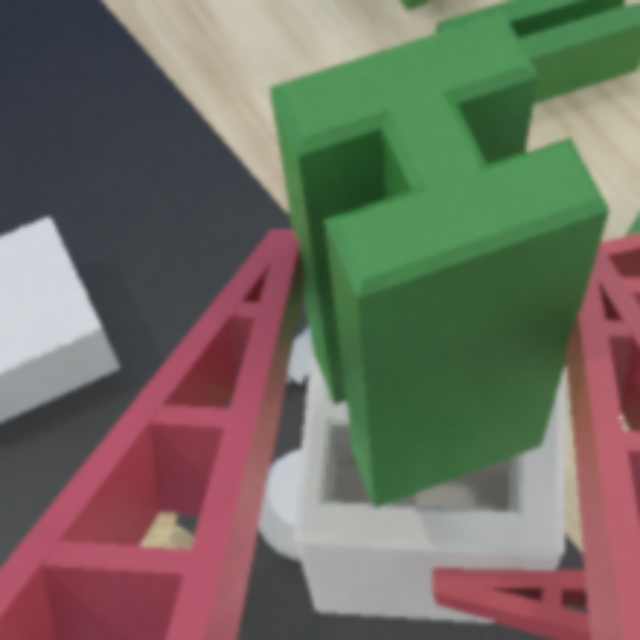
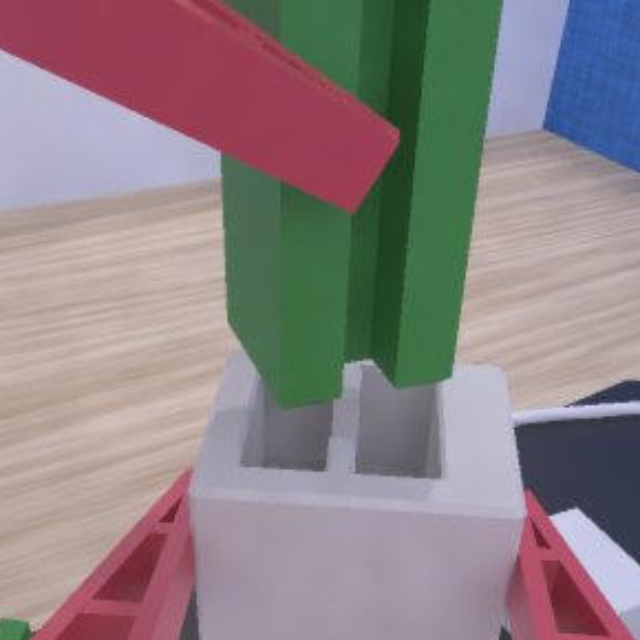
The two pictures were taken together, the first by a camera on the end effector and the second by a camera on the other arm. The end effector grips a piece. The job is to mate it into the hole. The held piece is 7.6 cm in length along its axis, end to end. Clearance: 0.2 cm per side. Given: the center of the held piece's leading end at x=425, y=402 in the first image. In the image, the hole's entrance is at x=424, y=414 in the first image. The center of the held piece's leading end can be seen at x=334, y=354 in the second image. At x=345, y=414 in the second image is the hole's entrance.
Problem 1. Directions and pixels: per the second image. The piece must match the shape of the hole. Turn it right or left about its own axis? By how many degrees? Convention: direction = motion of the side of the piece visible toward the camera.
24.6° left

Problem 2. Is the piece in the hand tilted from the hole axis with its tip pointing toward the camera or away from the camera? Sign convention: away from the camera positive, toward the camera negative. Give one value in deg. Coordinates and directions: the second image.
-0.2

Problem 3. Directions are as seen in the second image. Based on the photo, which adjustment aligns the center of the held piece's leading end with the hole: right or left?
right

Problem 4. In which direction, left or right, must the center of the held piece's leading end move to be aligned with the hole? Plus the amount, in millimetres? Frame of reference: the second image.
2.3 mm right

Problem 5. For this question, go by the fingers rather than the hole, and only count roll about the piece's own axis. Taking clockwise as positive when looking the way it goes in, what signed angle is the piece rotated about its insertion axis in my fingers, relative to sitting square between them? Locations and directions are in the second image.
-24.6°

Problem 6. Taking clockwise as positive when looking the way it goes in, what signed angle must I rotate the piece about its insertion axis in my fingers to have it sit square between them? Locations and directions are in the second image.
24.6°

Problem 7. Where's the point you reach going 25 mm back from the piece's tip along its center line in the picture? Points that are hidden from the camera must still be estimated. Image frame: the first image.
x=427, y=338

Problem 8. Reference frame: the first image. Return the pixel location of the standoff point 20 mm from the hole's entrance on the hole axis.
x=426, y=368

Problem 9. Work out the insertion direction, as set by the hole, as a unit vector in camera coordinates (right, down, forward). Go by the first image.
[0.02, 0.44, 0.90]

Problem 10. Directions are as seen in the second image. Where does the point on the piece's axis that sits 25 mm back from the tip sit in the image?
x=341, y=205

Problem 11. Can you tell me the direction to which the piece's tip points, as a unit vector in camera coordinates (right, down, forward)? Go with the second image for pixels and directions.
[-0.02, 0.76, 0.64]

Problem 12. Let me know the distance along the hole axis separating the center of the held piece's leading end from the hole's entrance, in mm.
11.4

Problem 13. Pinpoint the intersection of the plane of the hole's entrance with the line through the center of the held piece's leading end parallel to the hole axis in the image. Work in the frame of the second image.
x=332, y=413

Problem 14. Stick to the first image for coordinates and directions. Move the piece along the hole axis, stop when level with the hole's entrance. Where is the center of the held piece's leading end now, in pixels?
x=424, y=427
